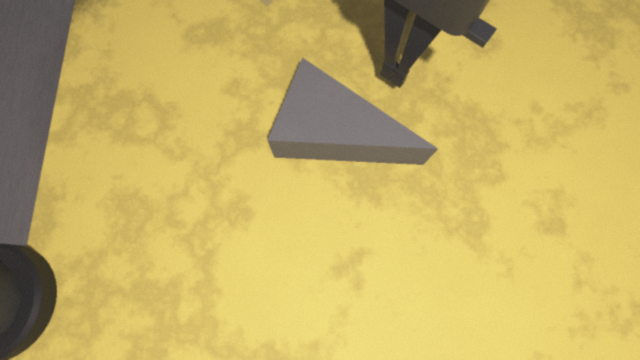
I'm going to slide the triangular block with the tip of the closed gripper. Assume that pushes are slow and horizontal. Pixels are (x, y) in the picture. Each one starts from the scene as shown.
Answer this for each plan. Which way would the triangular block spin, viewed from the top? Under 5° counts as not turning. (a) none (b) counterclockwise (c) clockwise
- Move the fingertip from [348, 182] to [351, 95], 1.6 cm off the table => b
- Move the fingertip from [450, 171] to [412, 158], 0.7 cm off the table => a
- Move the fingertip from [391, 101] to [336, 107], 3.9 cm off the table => a
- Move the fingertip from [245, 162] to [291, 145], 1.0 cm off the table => a
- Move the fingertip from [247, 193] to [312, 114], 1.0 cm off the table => c
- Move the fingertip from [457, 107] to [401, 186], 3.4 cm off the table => c
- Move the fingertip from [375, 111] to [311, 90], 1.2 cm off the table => b
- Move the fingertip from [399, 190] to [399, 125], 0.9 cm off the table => b
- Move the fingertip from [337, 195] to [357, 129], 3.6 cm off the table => b
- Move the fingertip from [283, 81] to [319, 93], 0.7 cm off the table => c
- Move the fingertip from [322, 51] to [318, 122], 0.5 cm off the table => b
